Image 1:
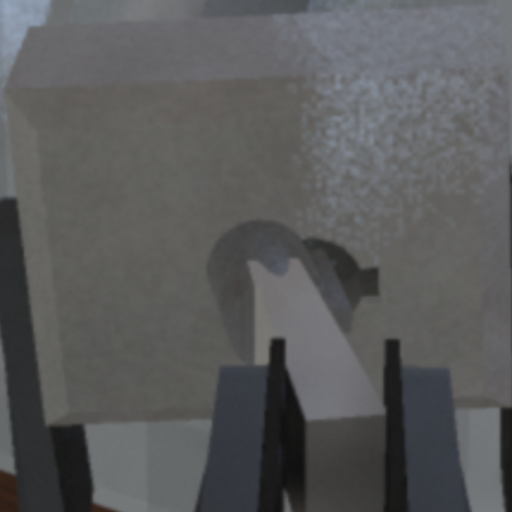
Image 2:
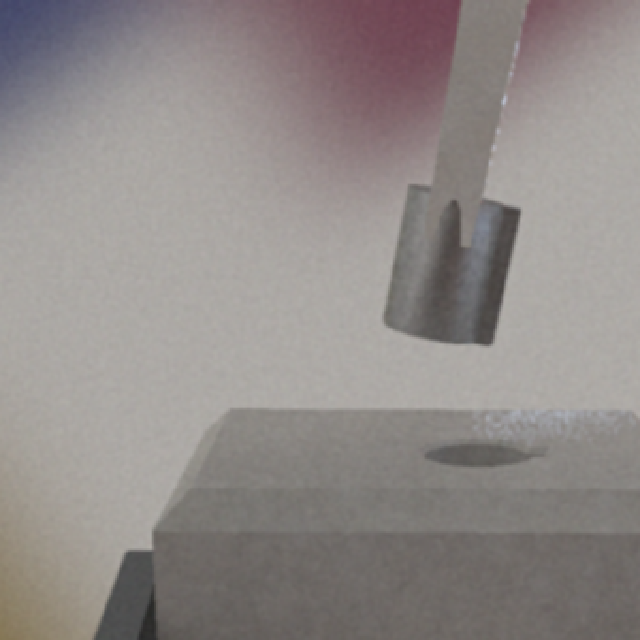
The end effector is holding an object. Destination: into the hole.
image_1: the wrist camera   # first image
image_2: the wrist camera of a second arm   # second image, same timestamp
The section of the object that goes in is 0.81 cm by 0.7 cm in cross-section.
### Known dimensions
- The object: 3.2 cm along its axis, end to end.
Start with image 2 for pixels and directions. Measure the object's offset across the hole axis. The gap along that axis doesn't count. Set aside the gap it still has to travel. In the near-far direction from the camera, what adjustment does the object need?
Move it nearer the camera.

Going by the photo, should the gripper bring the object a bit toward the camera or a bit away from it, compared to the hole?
A bit toward the camera, 5 mm.

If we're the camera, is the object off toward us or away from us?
away from us

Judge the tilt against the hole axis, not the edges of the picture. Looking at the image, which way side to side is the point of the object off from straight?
Left

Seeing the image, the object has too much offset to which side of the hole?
The left

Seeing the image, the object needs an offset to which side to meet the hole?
The right

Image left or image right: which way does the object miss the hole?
Image left
